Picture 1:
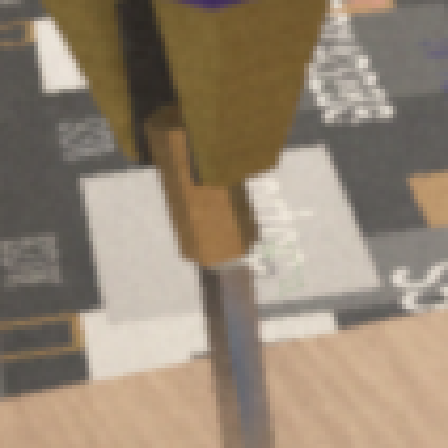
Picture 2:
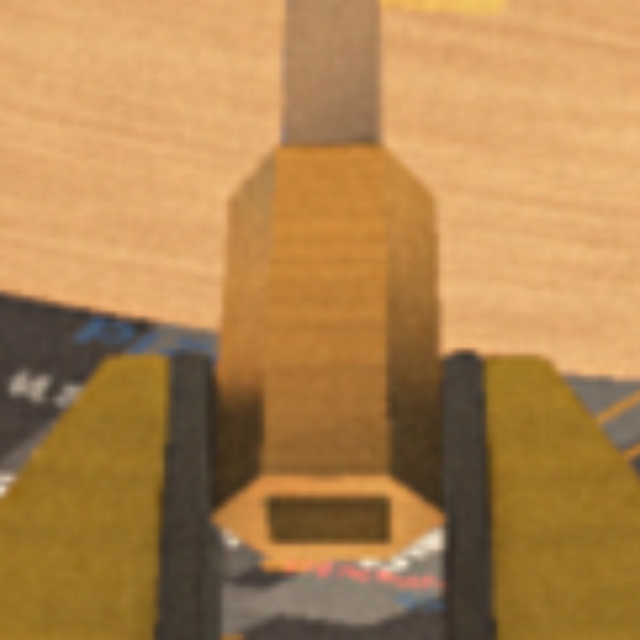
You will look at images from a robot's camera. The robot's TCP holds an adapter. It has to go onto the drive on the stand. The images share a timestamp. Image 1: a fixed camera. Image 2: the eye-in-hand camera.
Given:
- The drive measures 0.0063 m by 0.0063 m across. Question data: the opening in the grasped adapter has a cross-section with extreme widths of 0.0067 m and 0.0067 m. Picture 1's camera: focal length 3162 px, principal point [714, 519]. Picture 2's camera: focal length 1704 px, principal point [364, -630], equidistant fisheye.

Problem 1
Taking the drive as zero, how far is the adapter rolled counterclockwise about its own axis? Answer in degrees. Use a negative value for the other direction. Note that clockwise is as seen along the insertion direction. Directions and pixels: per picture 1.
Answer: 0
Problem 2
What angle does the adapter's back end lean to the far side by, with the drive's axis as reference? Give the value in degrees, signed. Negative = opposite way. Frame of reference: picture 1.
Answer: -4
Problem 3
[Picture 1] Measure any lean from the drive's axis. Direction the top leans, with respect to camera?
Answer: Toward the camera.
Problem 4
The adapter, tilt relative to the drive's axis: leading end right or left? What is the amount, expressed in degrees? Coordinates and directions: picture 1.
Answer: Right, 7°
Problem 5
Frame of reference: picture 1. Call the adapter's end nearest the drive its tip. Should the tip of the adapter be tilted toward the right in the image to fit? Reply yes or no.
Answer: no
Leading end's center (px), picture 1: [221, 249]
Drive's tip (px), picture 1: [223, 262]
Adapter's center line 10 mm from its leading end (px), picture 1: [205, 191]
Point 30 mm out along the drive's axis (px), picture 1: [198, 77]
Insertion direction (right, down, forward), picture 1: [0.06, 0.90, 0.43]
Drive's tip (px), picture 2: [333, 166]
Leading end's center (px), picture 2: [332, 195]
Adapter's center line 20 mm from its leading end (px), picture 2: [328, 473]
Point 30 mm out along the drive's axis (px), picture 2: [330, 619]
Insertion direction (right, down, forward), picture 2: [0.00, -0.56, 0.83]
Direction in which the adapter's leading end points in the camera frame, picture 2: [0.00, -0.44, 0.90]
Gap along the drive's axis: 2.2 mm
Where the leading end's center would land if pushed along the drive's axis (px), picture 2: [332, 165]
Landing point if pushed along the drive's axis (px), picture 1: [223, 262]
